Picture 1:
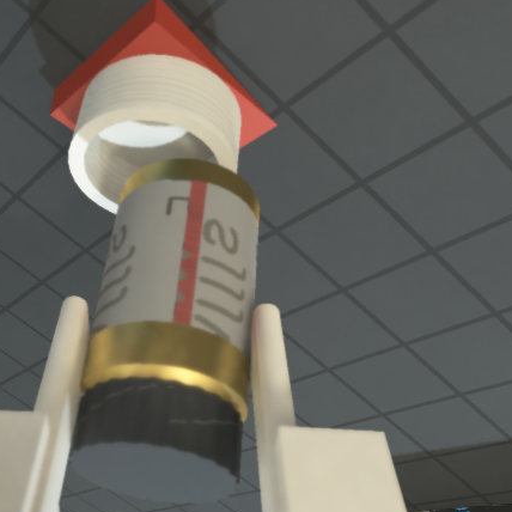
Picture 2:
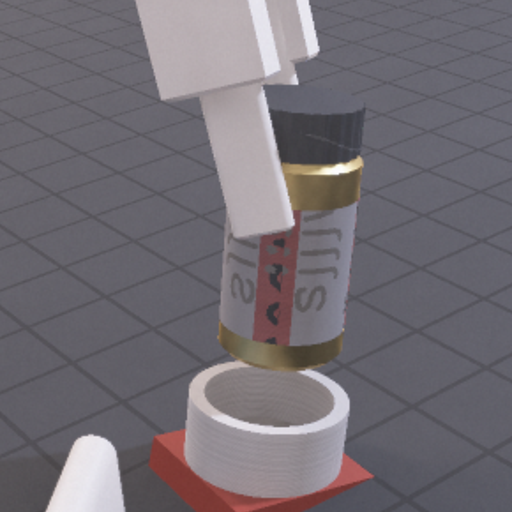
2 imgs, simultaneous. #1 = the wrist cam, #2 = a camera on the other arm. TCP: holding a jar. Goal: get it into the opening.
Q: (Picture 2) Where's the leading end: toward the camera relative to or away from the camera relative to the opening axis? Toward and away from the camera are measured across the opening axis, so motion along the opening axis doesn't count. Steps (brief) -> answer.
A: Picture 2: leading end at (279, 348), opening at (269, 395)
Picture 1: leading end at (189, 201), opening at (151, 171)
Let g be the gap along the axis, d the offset away from picture 2's camera, and s the offset to the right in picture 2
s ≈ 1.2 mm
In picture 2 it looks 12.7 mm out along the axis: 0.89 g + 0.45 d = 12.7
In picture 1 it looks 10.3 mm across the axis (right is positive): 0.95 d + 0.31 s = 10.3
Solving: g = 9.0 mm, d = 10.5 mm
=> away
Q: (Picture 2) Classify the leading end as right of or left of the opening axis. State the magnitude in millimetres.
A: 1.2 mm right
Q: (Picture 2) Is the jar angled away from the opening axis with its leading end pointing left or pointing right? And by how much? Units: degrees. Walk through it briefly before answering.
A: Leading end at (279, 348)
50 mm back along its center line: (296, 163)
If it were straight, that would be at (300, 164)
The difference has a component of 4.5 px left
At about 4.05 px/mm, that's 4.5 / 4.05 = 1.1 mm
Its rear end leans asin(1.1 / 50) = 1° that way, so its leading end points right
=> 1 degree right
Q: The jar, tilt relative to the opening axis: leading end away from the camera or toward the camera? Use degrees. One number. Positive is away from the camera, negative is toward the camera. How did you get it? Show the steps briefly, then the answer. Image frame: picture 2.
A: If it were straight, the jar would be seen about 66° from end-on
It's seen about 66° from end-on
Its rear end leans 66 - 66 = 0°
=> 0
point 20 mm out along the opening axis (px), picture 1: (139, 235)
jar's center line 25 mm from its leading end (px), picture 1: (177, 288)
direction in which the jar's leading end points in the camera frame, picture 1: [0.16, -0.80, 0.57]
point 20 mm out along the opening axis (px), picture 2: (277, 325)
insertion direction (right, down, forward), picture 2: [-0.11, 0.89, 0.43]
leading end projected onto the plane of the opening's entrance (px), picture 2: (276, 378)
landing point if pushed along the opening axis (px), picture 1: (193, 173)
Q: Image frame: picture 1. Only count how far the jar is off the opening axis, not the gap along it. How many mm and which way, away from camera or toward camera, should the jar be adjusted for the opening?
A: 1.7 mm away from the camera.
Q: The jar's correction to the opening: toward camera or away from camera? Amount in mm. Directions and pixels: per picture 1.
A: Away from camera, 1.7 mm.
